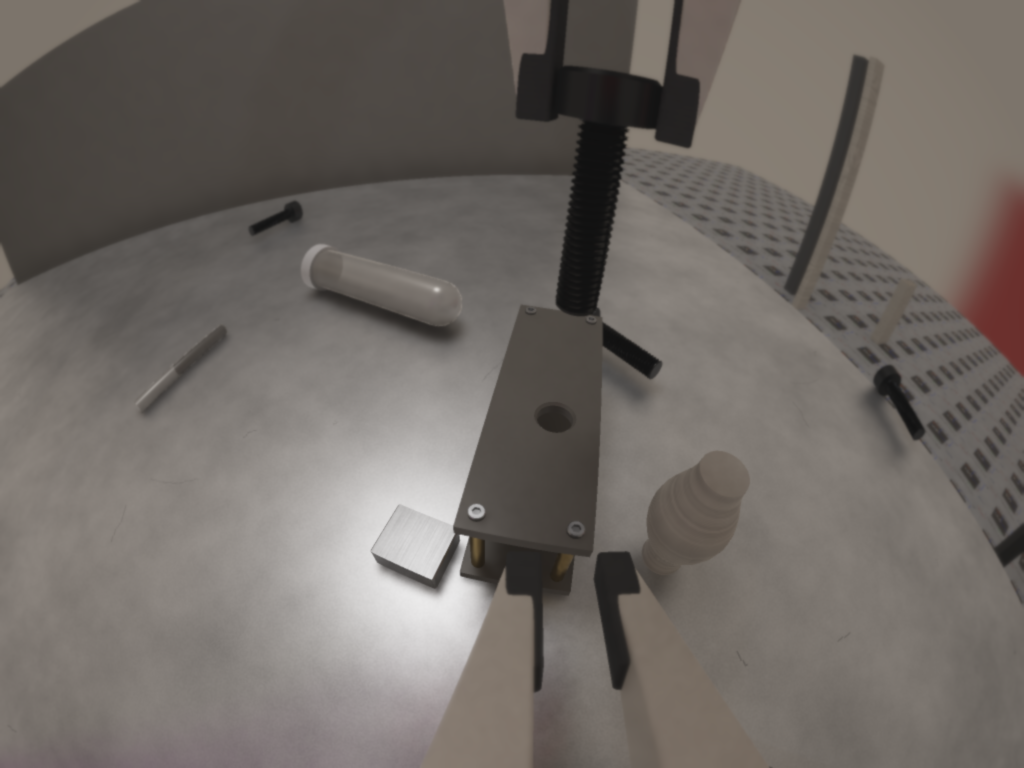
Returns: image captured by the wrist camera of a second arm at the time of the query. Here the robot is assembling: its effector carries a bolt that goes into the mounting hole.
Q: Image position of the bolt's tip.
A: (575, 305)
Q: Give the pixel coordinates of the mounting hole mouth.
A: (555, 416)
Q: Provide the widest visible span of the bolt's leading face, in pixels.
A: 42
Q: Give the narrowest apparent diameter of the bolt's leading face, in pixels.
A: 21
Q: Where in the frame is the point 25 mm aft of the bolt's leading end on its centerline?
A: (590, 220)
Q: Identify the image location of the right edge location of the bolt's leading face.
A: (596, 309)
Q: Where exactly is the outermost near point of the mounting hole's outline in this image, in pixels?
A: (552, 430)
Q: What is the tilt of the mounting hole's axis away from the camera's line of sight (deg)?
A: 44
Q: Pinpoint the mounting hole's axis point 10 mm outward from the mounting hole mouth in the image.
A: (559, 396)
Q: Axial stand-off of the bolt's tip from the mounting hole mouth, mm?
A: 45 mm
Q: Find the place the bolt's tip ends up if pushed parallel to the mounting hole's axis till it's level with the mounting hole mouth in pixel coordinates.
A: (555, 416)
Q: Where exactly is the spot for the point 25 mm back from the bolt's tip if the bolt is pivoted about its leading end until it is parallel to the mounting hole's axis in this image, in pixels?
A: (589, 220)
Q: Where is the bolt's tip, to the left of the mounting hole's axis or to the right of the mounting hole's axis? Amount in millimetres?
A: 0 mm
